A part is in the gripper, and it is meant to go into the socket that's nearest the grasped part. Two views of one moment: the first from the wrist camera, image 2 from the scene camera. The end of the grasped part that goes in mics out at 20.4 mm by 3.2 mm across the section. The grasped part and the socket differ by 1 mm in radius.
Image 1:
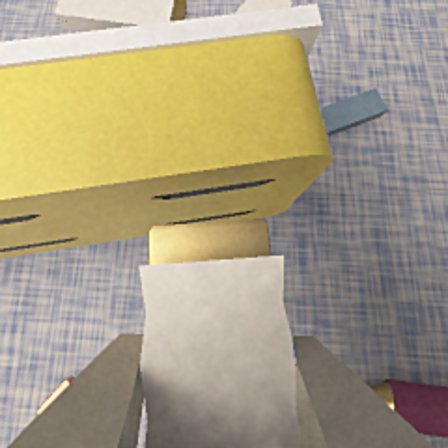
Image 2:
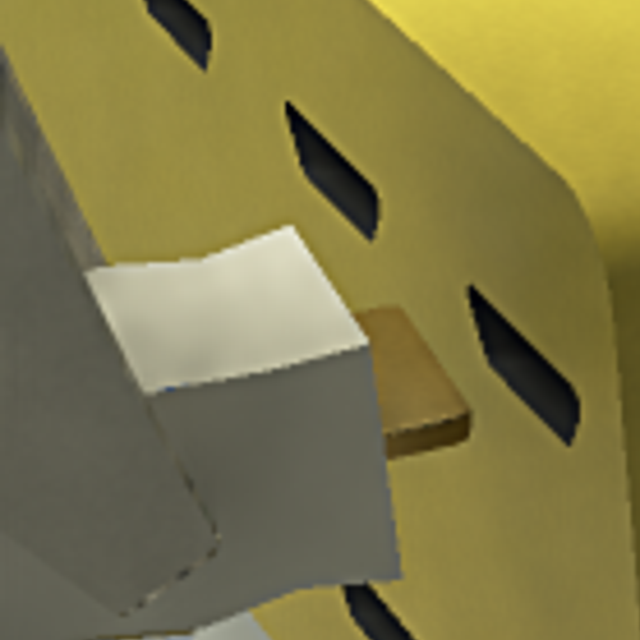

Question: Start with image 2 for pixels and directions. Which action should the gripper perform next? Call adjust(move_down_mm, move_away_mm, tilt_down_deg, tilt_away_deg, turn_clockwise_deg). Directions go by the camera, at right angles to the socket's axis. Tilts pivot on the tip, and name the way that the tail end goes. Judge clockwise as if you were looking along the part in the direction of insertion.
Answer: adjust(0.8, -1.8, 0, -5, 0)
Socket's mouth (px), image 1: (214, 190)
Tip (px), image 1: (207, 223)
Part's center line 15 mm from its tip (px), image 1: (214, 324)
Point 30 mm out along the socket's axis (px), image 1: (245, 397)
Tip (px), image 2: (438, 377)
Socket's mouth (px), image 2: (524, 370)
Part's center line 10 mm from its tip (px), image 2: (286, 412)
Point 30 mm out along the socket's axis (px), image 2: (69, 475)
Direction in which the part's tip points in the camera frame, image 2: [0.91, -0.18, 0.36]
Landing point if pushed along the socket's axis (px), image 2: (514, 360)
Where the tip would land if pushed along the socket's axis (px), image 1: (203, 191)
